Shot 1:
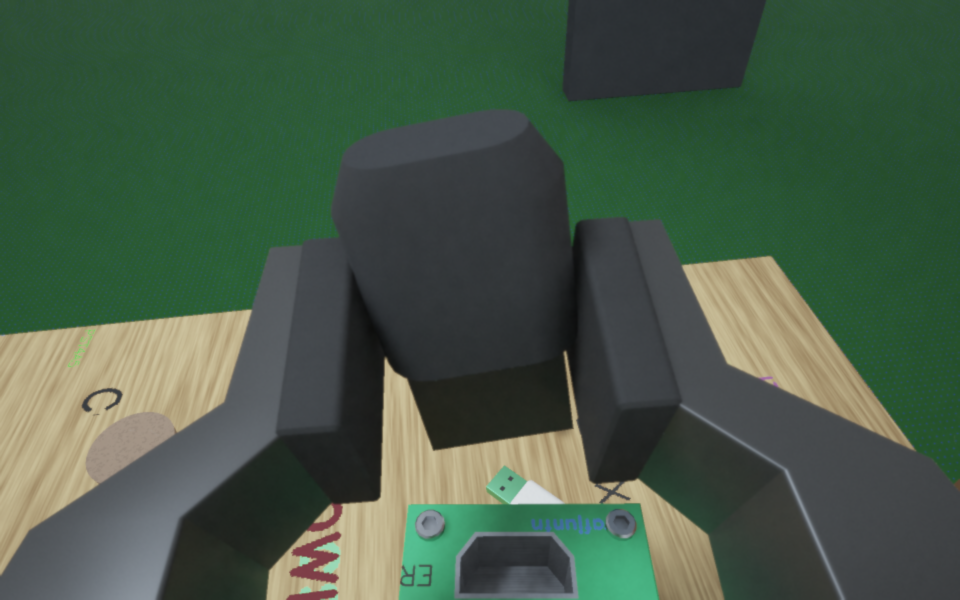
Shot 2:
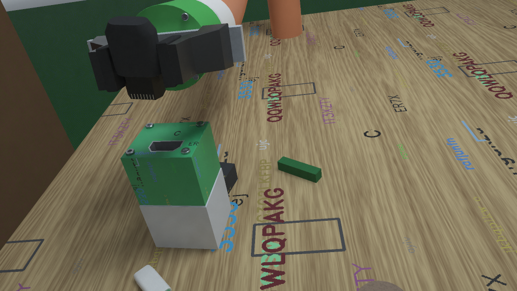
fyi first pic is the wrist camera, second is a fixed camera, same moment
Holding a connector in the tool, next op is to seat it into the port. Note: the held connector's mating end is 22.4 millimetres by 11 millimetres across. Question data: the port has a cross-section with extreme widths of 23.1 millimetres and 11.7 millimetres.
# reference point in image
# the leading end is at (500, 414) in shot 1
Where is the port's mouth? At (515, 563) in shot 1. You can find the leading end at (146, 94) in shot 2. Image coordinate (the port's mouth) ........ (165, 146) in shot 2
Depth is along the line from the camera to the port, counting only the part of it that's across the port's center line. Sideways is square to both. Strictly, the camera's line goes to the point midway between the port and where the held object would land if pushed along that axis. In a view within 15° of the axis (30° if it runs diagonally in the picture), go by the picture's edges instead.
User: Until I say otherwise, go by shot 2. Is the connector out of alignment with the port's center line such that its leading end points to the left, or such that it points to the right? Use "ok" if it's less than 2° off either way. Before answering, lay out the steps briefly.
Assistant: Leading end at (146, 94)
30 mm back along its center line: (135, 51)
If it were straight, that would be at (130, 48)
The difference has a component of 3.9 px to the right
At about 1.78 px/mm, that's 3.9 / 1.78 = 2.2 mm
Its upper end leans asin(2.2 / 30) = 4° that way, so its leading end points to the left
=> left
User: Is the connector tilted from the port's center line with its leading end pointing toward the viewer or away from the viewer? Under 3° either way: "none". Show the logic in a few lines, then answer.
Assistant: Leading end at (146, 94)
30 mm back along its center line: (135, 51)
If it were straight, that would be at (130, 48)
The difference has a component of 2.6 px toward the viewer
At about 0.51 px/mm, that's 2.6 / 0.51 = 5.1 mm
Its upper end leans asin(5.1 / 30) = 10° that way, so its leading end points away from the viewer
=> away
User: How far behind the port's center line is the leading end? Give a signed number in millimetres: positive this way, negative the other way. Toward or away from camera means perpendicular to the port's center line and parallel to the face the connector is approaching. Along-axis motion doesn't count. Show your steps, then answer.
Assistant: Shot 2: leading end at (146, 94), port at (165, 146)
Shot 1: leading end at (500, 414), port at (515, 563)
Let g be the gap along the axis, d the offset away from shot 2's camera, and s the offset to the right in shot 2
s ≈ -1.2 mm
In shot 2 it looks 34.2 mm out along the axis: 0.86 g + 0.51 d = 34.2
In shot 1 it looks 22.3 mm out along the axis: 0.36 g - 0.77 d - 0.53 s = 22.3
Solving: g = 44.2 mm, d = -7.5 mm
=> -7.5
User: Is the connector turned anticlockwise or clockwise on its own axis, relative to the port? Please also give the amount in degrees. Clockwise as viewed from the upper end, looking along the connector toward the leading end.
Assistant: anticlockwise, 4°
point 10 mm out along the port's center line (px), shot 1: (515, 543)
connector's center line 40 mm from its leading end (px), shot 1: (449, 200)
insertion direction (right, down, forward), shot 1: [0.03, 0.71, 0.70]
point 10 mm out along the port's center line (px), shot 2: (161, 134)
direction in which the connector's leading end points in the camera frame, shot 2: [0.01, 0.75, 0.66]
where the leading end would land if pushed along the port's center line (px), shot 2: (165, 151)
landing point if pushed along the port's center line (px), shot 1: (501, 530)
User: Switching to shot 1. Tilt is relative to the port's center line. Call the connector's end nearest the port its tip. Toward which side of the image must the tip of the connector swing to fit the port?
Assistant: Left
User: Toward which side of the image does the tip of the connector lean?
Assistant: Right
